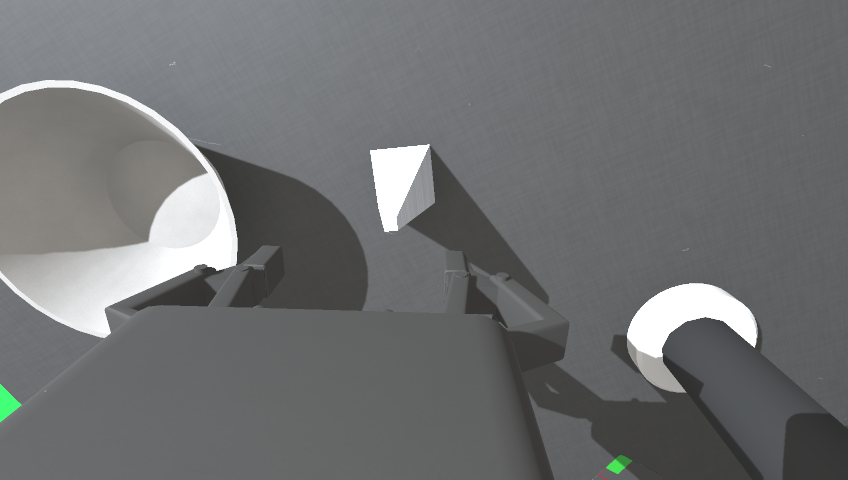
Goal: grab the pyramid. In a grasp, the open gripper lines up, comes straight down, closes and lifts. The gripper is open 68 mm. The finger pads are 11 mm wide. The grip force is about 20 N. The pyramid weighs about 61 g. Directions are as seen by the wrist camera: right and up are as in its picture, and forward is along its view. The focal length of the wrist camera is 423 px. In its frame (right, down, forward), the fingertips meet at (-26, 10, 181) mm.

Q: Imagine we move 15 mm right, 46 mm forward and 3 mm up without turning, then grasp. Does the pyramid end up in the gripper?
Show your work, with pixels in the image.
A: Open fingertips: (339, 251) and (466, 254)
Their height above the table: 84 mm
Way in: clear.
Between the pads: nothing. They close 10 mm to the side of it.
Answer: No
